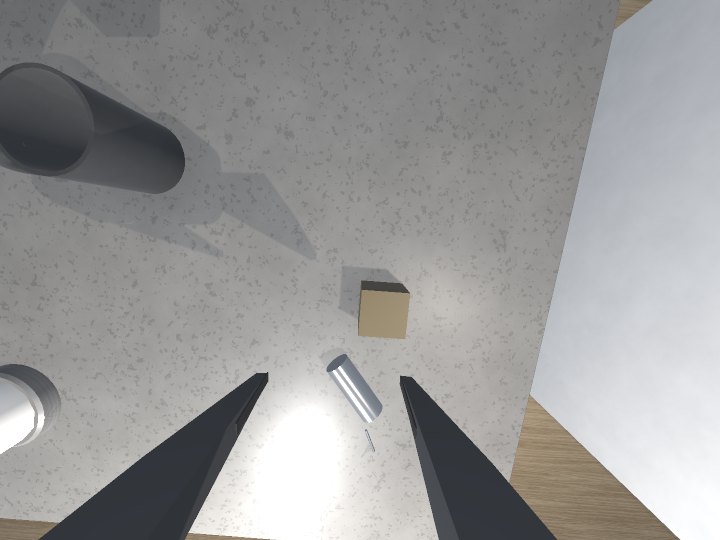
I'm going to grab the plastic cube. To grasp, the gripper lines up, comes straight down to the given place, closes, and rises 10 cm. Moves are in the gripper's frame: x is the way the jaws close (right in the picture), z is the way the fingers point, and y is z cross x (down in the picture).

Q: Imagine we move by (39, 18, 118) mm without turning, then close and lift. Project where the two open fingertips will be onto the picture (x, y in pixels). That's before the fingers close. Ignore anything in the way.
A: (346, 329) and (418, 331)

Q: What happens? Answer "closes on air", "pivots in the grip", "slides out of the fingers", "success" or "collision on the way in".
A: success

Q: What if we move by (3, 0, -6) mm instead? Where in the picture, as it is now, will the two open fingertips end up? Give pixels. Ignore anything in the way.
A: (269, 382) and (406, 386)

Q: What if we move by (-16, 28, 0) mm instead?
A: (240, 422) and (369, 424)

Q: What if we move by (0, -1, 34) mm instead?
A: (284, 346) and (391, 349)

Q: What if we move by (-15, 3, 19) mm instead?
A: (254, 363) and (370, 366)

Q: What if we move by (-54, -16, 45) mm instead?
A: (213, 319) and (316, 322)

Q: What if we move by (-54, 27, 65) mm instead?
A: (228, 360) and (319, 362)

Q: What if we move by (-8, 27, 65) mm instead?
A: (286, 362) and (376, 364)

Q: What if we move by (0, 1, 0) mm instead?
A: (268, 378) and (399, 381)
